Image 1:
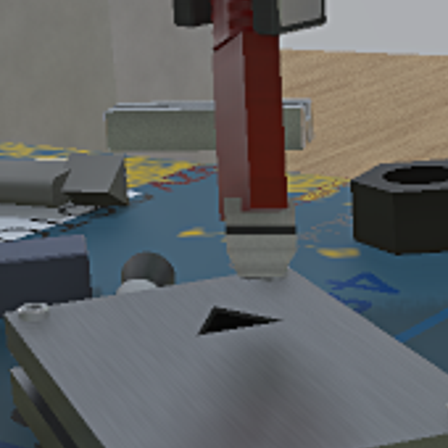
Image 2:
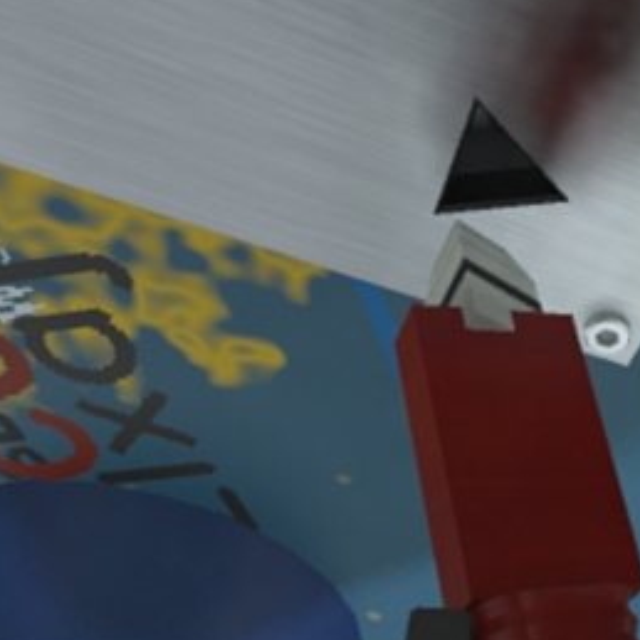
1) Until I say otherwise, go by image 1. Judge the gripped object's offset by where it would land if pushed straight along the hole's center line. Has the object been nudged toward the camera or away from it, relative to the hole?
Away from it

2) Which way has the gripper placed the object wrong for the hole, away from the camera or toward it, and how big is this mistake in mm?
Away from the camera, 1 mm.

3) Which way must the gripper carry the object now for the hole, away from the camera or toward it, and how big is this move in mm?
Toward the camera, 1 mm.

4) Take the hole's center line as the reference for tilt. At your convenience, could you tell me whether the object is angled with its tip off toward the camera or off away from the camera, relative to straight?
Toward

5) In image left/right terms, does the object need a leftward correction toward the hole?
Yes

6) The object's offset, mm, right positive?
6 mm

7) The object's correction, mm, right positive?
-6 mm
